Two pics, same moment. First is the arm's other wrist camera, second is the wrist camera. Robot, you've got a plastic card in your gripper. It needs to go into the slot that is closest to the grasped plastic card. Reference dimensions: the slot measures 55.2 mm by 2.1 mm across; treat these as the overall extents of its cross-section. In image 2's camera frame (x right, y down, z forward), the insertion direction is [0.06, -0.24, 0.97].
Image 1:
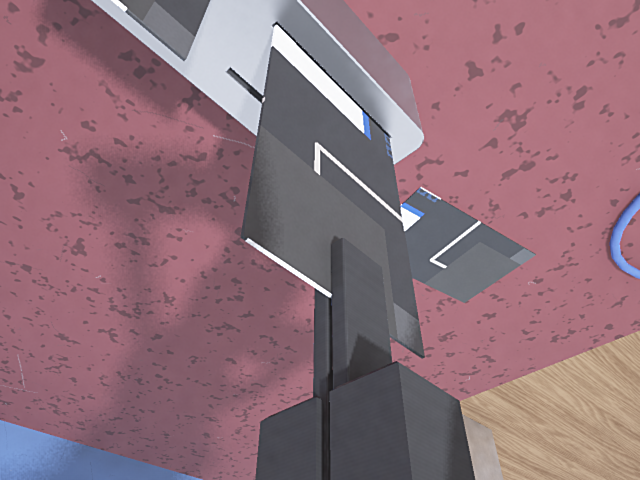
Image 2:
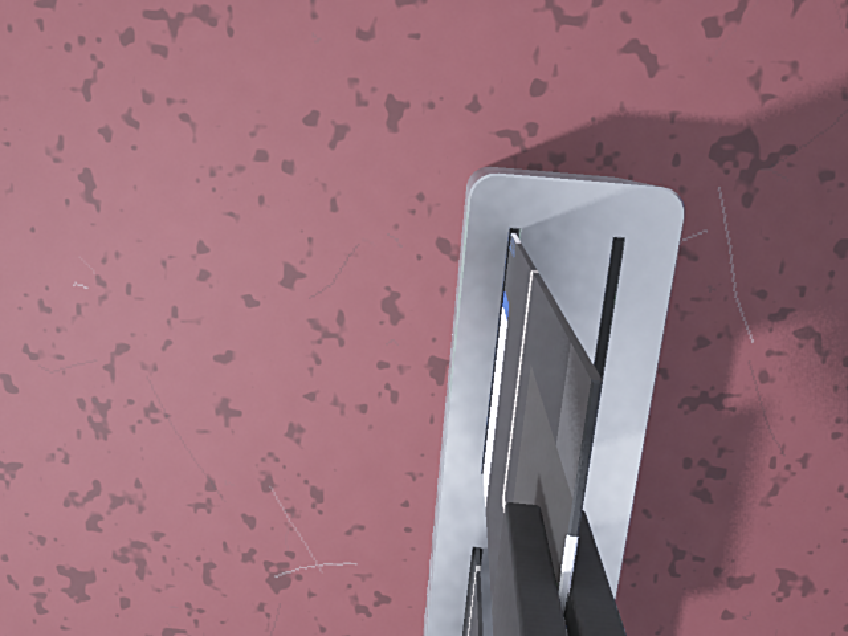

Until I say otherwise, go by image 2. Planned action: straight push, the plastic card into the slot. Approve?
Yes. It's lined up and straight, so push it straight in.

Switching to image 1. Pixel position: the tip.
[336, 87]

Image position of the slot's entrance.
[336, 86]

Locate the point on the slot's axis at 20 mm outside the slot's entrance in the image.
[337, 121]

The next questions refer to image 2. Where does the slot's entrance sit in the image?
[500, 357]

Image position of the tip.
[498, 359]

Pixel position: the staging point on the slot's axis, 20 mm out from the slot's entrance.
[506, 390]

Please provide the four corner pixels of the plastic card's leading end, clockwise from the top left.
[510, 240], [514, 240], [487, 469], [483, 469]

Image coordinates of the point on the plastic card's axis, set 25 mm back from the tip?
[506, 404]

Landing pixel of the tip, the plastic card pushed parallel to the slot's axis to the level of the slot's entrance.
[498, 358]

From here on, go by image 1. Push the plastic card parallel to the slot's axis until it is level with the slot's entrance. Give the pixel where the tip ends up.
[336, 85]
